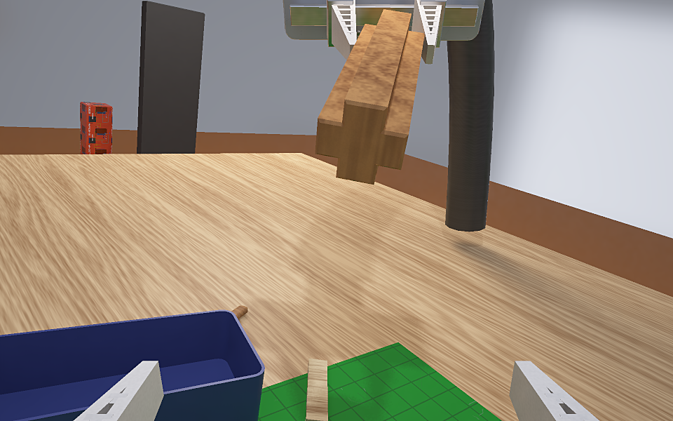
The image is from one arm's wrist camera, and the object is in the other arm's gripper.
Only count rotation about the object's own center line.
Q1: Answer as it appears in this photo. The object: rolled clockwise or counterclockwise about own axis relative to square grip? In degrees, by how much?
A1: clockwise, 5°
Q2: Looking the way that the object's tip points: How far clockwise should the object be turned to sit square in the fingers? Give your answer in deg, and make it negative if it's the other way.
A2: 5
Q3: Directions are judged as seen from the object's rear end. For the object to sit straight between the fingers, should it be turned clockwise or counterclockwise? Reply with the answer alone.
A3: clockwise
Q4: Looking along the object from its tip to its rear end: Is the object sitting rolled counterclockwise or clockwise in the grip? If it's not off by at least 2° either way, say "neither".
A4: clockwise
